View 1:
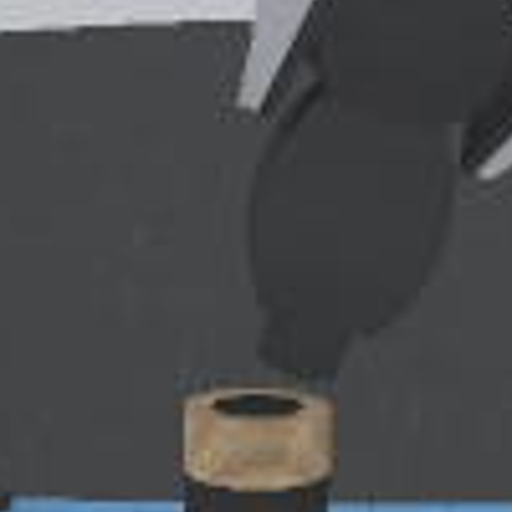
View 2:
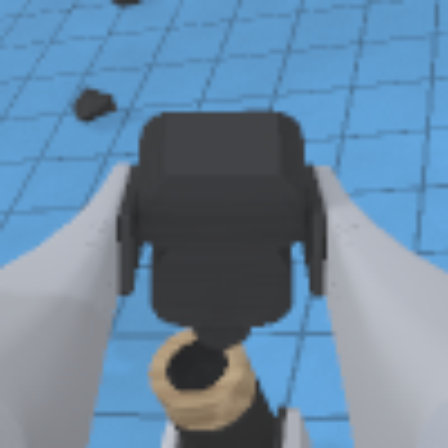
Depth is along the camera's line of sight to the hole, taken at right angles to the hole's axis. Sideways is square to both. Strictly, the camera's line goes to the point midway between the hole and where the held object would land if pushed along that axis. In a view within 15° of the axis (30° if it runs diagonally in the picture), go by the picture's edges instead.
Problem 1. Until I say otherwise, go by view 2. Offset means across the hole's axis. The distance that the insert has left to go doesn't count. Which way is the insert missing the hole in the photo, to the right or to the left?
It's missing it to the right.
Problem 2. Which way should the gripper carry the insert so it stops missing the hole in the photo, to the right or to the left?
It should carry it to the left.
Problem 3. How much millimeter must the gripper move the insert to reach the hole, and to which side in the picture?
7.2 mm to the left
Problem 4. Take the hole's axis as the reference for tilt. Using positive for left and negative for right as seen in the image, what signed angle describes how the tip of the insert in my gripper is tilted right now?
10°
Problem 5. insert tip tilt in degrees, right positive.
-10
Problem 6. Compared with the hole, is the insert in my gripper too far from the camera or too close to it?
It's too far from the camera.
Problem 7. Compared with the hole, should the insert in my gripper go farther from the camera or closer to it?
It should go closer to the camera.
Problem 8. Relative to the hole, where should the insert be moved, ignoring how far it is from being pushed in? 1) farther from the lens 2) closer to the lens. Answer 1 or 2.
2
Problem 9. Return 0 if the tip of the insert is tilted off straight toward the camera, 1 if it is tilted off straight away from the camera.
1
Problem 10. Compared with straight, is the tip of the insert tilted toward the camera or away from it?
The tip is tilted 16° away from the camera.
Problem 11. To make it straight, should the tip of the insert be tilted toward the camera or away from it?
The tip should be tilted 16° toward the camera.
